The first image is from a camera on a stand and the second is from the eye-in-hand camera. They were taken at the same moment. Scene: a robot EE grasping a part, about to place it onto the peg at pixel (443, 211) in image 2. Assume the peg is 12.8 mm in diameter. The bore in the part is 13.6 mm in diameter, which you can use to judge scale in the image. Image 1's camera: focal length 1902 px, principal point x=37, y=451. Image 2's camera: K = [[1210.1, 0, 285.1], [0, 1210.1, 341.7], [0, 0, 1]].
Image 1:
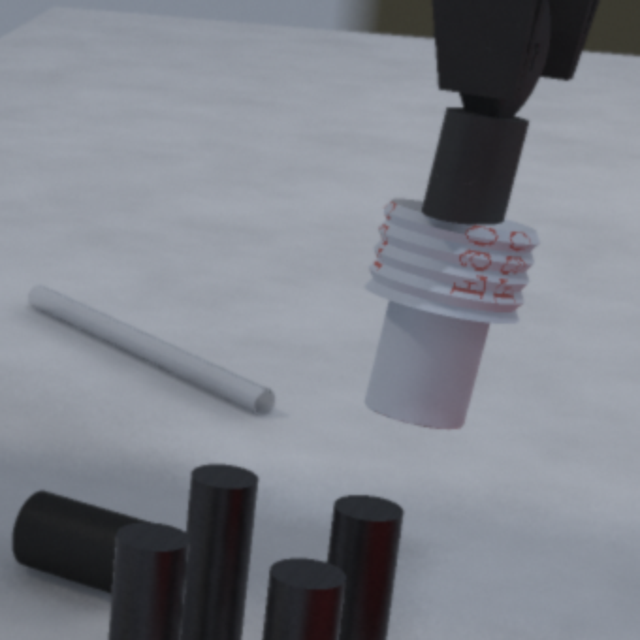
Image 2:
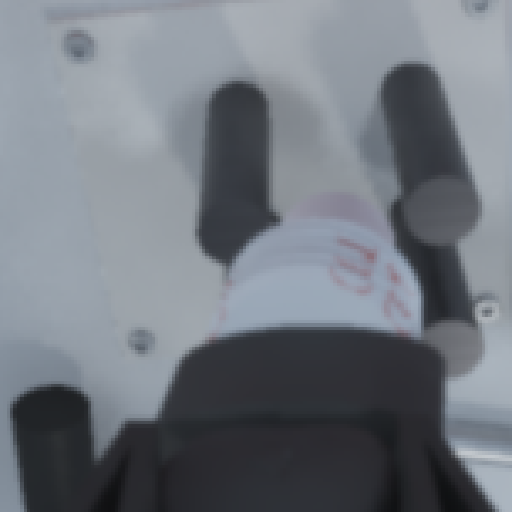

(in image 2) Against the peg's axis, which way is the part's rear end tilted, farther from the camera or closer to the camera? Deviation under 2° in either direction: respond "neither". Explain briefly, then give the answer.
Leading end at x=336, y=245
50 mm back along its center line: x=293, y=441
If it were straight, that would be at x=359, y=466
The difference has a component of 33.2 px closer to the camera
At about 7.12 px/mm, that's 33.2 / 7.12 = 4.7 mm
Its rear end leans asin(4.7 / 50) = 5° that way, so its leading end points farther from the camera
=> closer
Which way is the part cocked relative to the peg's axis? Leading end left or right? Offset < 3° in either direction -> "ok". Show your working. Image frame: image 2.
Leading end at x=336, y=245
50 mm back along its center line: x=293, y=441
If it were straight, that would be at x=359, y=466
The difference has a component of 58.7 px left
At about 9.05 px/mm, that's 58.7 / 9.05 = 6.5 mm
Its rear end leans asin(6.5 / 50) = 7° that way, so its leading end points right
=> right
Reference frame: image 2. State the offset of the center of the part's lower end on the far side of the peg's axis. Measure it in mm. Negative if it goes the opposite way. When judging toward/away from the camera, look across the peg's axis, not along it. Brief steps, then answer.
Image 2: leading end at x=336, y=245, peg at x=443, y=211
Image 1: leading end at x=413, y=414, peg at x=307, y=573
Let g be the gap along the axis, d the offset away from image 2's camera, and s the offset to the right in image 2
s ≈ -17.2 mm
In image 2 it looks 0.5 mm out along the axis: 0.48 g + 0.87 d + 0.08 s = 0.5
In image 1 it looks 28.8 mm out along the axis: 0.92 g + 0.07 d - 0.39 s = 28.8
Solving: g = 24.9 mm, d = -11.6 mm
=> -11.6
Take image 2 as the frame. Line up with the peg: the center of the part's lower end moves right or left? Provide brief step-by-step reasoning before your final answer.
Leading end at x=336, y=245, peg at x=443, y=211
Gap along the axis ≈ 24.9 mm
Pushed straight on, it lands at x=328, y=169
Its miss has a component of 105.3 px left
Scale that way ≈ 6.13 px/mm
Offset = 105.3 / 6.13 = 17.2 mm
=> right
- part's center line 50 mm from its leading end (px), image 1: x=487, y=120
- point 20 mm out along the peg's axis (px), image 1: x=320, y=461
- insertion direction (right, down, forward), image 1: [-0.06, 0.94, 0.35]
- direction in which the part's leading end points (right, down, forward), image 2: [0.13, -0.50, 0.86]
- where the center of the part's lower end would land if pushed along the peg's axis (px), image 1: x=395, y=550
